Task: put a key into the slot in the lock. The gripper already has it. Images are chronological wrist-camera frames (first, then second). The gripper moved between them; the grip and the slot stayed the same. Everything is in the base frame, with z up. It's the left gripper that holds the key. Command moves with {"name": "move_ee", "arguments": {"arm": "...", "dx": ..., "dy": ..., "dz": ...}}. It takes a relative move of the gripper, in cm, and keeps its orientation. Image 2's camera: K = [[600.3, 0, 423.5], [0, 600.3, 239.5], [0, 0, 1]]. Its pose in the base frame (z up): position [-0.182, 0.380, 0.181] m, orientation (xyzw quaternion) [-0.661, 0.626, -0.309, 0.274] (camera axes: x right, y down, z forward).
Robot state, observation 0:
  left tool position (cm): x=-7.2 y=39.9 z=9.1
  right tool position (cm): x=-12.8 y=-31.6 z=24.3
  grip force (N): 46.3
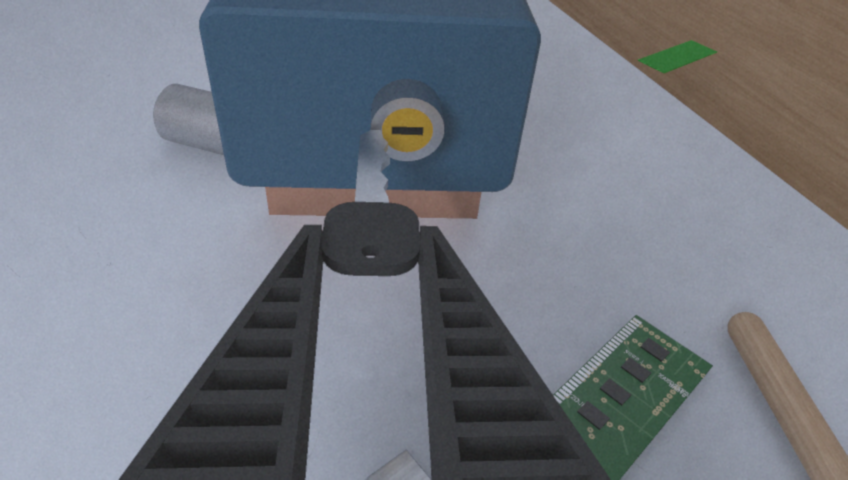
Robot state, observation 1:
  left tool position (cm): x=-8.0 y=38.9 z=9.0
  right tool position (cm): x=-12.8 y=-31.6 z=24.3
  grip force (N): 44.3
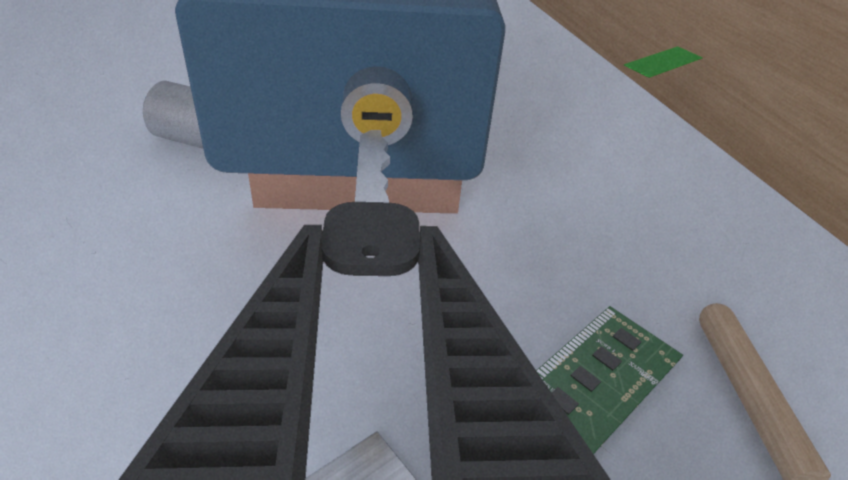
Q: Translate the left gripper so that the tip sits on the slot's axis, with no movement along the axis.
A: {"name": "move_ee", "arguments": {"arm": "left", "dx": 0.0, "dy": 0.0, "dz": 0.0}}
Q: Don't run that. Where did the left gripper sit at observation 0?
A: x=-7.2 y=39.9 z=9.1
